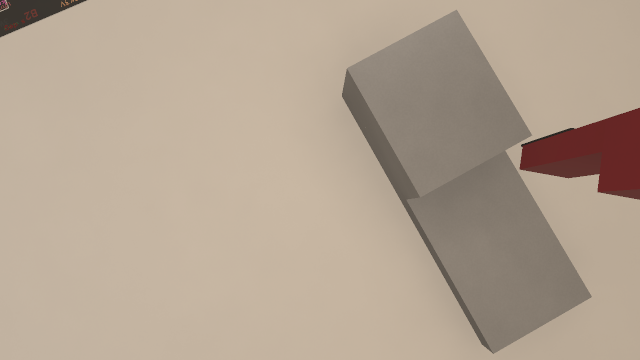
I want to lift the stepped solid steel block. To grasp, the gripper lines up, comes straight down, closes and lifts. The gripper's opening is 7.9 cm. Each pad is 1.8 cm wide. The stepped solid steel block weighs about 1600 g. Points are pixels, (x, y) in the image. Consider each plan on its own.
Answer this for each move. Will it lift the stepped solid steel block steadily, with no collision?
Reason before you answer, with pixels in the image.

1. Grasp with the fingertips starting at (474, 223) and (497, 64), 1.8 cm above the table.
Way in: clear.
The fingers overlap it by 2.3 cm from their tips.
They meet a corner or a slope.
That's too steep for friction to hold.
Answer: No.

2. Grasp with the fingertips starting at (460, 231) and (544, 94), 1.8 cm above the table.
Way in: clear.
The fingers overlap it by 2.2 cm from their tips.
They meet a corner or a slope.
That's too steep for friction to hold.
Answer: No.
